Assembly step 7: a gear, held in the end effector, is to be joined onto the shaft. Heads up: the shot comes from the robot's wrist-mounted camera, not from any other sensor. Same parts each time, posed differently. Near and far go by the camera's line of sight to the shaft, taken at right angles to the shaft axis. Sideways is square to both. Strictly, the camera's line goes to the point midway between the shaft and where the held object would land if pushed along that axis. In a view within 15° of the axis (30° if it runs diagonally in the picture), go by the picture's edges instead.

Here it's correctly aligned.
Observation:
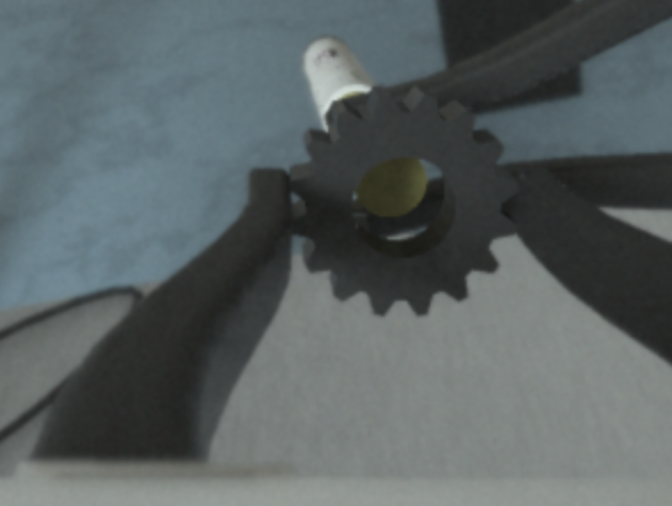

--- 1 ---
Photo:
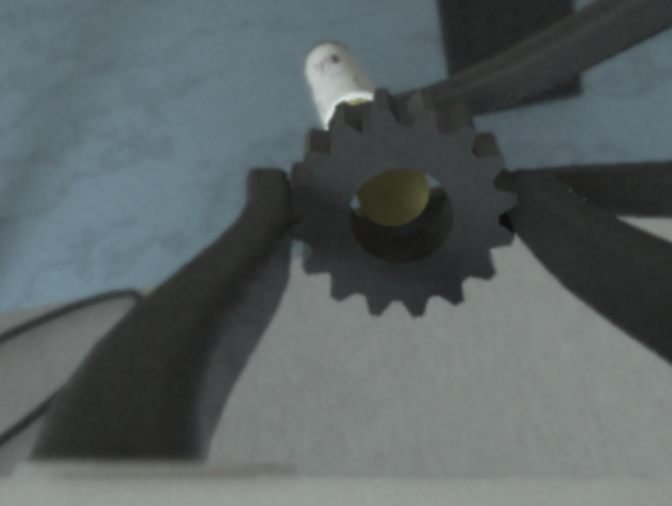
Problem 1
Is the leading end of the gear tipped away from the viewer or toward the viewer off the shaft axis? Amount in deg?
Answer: toward, 7°

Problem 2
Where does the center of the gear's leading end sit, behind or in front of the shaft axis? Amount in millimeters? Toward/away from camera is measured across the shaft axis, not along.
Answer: in front, 2 mm
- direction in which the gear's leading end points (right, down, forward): [0.07, -0.36, 0.93]

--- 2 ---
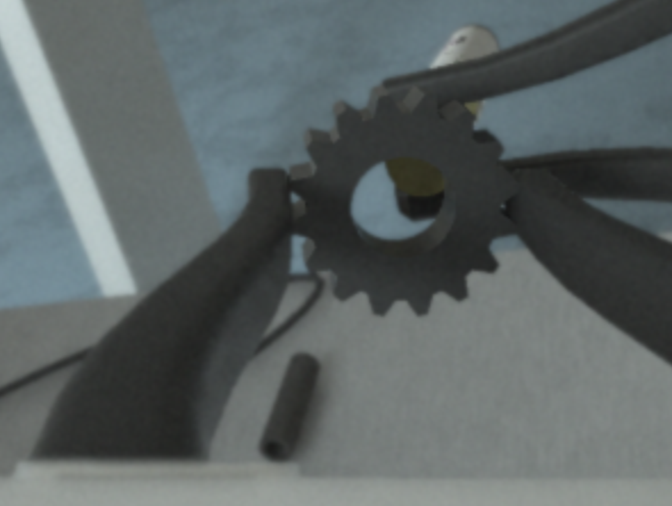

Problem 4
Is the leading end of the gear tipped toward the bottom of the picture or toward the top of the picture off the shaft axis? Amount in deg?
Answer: 0°

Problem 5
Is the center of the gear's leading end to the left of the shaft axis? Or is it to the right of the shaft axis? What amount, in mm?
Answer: left, 3 mm

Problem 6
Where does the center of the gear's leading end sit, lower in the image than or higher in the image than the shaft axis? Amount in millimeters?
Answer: lower, 4 mm
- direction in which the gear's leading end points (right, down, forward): [0.00, -0.20, 0.98]

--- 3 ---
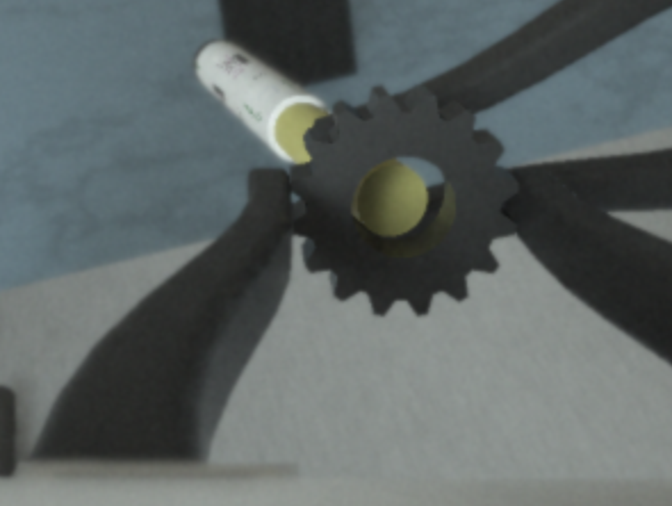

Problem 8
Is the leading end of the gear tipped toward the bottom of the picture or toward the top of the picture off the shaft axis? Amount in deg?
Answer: down, 1°

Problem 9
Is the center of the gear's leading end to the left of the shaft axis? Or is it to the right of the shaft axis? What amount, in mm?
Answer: left, 1 mm

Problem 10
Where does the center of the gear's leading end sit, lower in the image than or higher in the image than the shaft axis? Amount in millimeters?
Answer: higher, 3 mm
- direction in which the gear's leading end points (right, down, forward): [0.00, -0.20, 0.98]
